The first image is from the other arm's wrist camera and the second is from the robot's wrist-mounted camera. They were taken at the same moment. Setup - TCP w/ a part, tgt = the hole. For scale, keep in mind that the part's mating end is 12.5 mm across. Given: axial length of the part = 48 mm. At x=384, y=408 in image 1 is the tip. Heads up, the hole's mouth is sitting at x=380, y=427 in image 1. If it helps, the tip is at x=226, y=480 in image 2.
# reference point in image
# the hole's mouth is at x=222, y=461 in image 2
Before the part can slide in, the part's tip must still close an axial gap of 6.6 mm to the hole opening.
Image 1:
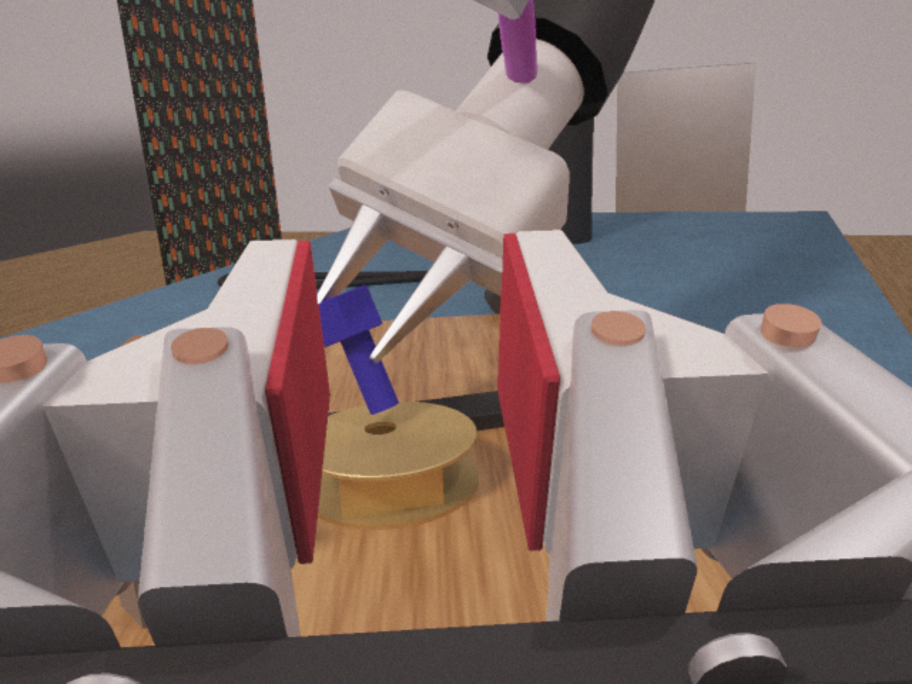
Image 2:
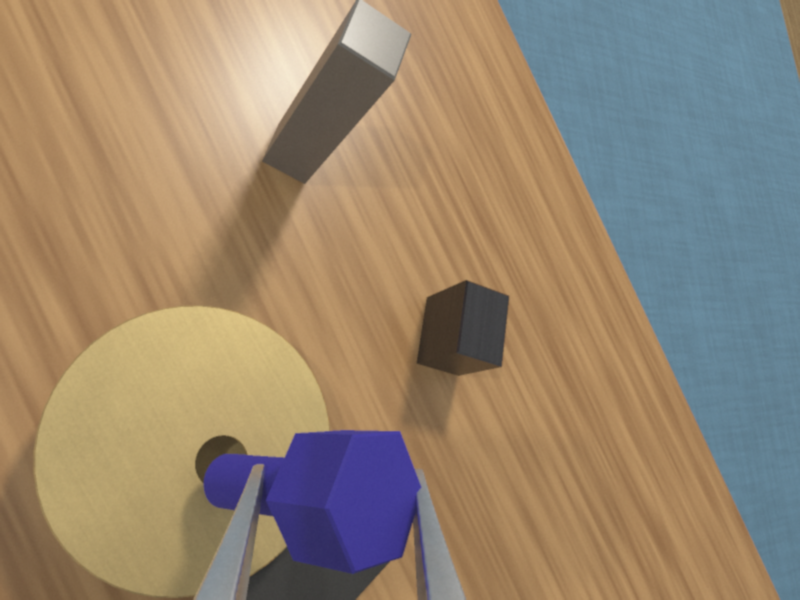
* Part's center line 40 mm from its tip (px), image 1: x=346, y=316
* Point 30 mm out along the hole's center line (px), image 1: x=374, y=356
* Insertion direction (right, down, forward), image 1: [0.05, 0.95, 0.30]
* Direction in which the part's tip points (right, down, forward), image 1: [0.37, 0.92, 0.07]
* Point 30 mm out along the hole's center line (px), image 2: x=253, y=463
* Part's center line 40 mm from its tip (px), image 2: x=348, y=494
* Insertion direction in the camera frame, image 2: [-0.47, 0.22, 0.85]
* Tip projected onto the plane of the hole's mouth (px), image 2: x=220, y=479
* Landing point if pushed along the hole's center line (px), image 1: x=386, y=423
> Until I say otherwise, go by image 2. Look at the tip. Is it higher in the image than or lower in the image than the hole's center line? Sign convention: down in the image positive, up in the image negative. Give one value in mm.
+4.3
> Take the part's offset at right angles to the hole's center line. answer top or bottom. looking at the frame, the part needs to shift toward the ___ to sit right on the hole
top
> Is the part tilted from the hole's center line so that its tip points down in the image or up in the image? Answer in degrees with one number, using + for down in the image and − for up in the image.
-2
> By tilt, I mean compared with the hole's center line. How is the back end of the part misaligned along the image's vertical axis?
Tilted down
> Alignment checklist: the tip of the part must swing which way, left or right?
right
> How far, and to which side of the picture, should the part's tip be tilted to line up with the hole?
23° to the right
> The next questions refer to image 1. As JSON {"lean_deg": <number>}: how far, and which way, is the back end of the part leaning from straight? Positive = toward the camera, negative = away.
{"lean_deg": -15}
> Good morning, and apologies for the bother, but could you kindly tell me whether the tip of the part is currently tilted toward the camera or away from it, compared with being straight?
Toward
